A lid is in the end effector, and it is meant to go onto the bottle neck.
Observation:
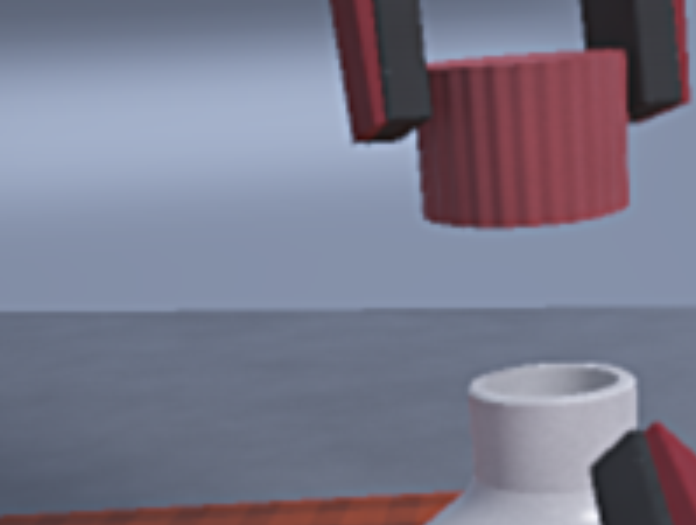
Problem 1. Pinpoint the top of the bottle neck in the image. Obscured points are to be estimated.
(551, 380)
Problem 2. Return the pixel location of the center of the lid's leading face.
(525, 209)
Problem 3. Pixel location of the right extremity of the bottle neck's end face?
(631, 376)
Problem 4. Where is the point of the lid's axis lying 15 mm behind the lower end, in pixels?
(520, 120)
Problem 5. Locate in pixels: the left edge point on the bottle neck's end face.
(471, 385)
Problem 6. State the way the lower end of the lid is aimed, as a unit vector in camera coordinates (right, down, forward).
[0.07, 0.95, 0.29]
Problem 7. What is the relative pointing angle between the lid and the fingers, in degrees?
13.6
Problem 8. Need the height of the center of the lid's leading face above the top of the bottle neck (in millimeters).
31.1
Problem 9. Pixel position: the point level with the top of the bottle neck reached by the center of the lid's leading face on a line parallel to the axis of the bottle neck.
(535, 384)
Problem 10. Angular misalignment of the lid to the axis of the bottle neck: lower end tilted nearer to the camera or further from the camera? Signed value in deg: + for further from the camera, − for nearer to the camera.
5.3
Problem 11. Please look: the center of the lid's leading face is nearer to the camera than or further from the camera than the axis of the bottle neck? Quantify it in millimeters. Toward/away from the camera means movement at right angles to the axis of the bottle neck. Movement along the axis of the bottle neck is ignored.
Can't tell exactly from this view: probably between 6.0 mm nearer and 6.0 mm further. I'd look again from closer, or from another side.
